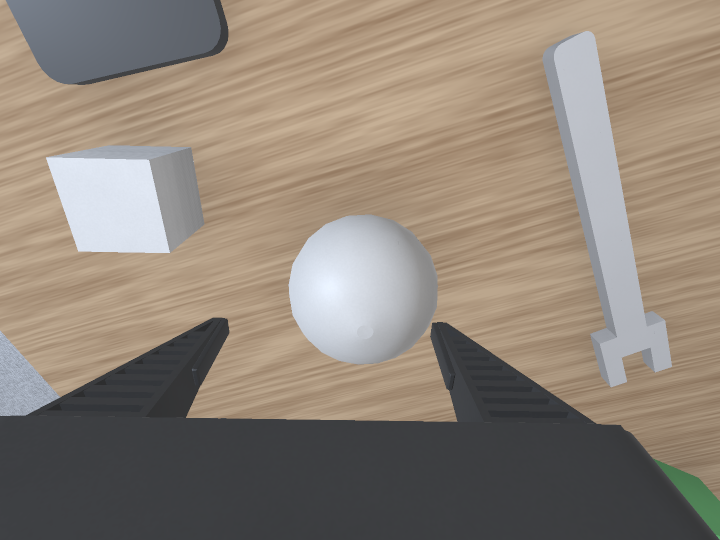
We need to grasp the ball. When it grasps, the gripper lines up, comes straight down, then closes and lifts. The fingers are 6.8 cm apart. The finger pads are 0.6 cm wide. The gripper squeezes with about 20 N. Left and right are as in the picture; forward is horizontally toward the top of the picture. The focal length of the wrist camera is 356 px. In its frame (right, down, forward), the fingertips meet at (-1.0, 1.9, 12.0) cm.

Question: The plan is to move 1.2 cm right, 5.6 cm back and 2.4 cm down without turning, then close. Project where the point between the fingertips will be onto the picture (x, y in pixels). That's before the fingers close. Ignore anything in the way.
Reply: (364, 395)

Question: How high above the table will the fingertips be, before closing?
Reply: 5.2 cm

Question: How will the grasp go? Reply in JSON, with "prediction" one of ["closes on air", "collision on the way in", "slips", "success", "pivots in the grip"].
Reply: {"prediction": "closes on air"}

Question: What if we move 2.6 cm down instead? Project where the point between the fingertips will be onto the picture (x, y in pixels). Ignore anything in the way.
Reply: (334, 289)

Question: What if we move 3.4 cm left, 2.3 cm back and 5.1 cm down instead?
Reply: (269, 307)
